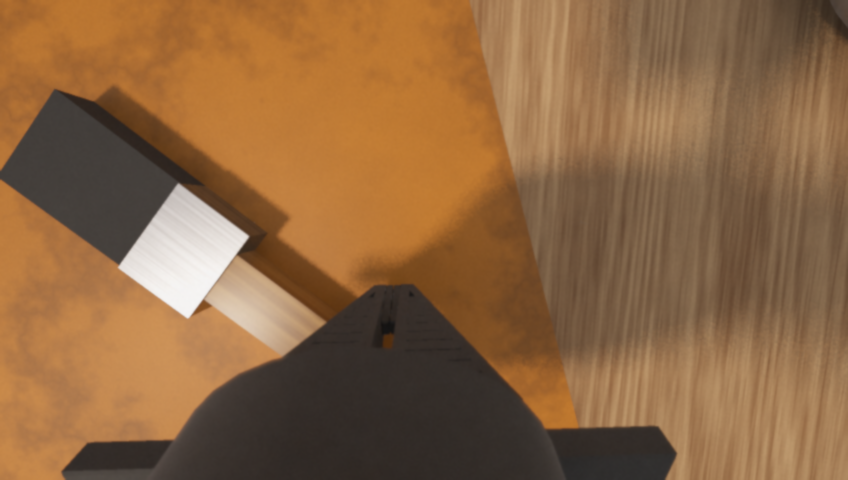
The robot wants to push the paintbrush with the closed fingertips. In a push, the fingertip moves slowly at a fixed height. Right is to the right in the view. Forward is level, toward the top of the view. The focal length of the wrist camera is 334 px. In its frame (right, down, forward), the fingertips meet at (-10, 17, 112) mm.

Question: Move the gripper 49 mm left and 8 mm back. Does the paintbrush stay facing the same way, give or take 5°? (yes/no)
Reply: no

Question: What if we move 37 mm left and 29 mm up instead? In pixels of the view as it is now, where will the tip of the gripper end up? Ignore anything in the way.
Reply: (236, 319)
